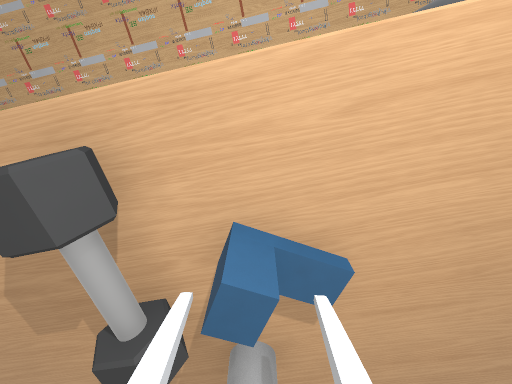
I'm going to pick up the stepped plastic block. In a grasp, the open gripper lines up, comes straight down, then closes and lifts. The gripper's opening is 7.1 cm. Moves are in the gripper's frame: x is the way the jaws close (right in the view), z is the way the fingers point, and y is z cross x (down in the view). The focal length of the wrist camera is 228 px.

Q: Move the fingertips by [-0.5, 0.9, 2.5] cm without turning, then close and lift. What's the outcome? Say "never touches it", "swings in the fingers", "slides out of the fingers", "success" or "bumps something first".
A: success

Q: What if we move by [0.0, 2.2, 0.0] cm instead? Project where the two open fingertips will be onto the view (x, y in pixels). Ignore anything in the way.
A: [195, 321] and [309, 323]

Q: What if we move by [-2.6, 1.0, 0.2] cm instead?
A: [153, 303] and [269, 306]

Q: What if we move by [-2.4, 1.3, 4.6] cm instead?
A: [179, 260] and [268, 262]

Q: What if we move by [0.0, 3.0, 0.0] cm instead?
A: [196, 330] and [307, 333]

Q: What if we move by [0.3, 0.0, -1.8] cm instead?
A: [188, 323] and [327, 326]

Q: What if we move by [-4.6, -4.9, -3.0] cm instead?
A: [43, 257] and [228, 261]

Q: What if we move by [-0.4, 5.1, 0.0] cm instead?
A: [193, 351] and [298, 354]
